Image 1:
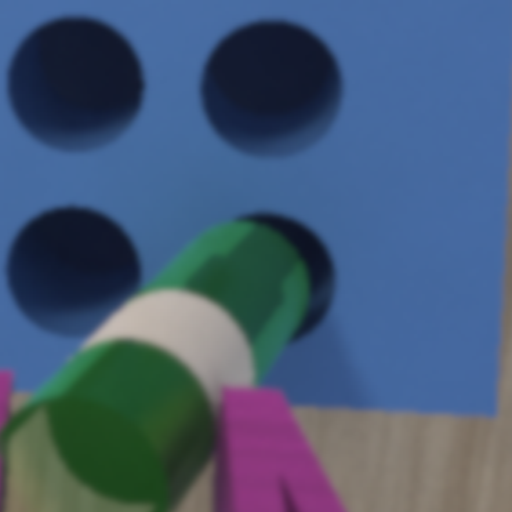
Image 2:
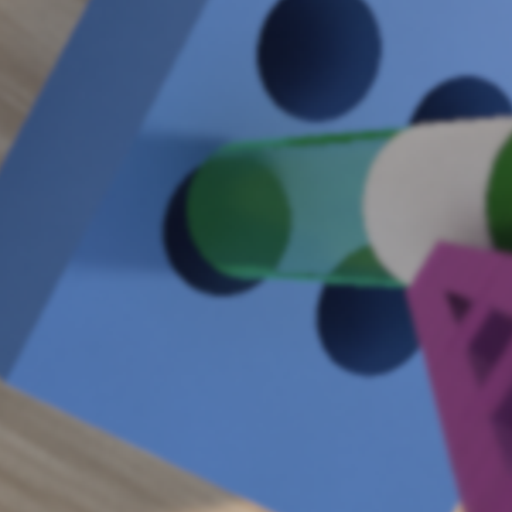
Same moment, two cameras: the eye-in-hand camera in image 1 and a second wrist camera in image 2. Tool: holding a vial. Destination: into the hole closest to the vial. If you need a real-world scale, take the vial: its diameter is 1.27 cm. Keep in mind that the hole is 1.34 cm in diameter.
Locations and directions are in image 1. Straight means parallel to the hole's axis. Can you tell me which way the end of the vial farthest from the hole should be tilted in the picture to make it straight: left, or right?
Right
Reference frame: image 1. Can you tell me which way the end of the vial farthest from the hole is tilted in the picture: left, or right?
Left
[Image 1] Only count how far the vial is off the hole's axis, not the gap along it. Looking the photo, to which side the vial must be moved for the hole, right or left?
Right
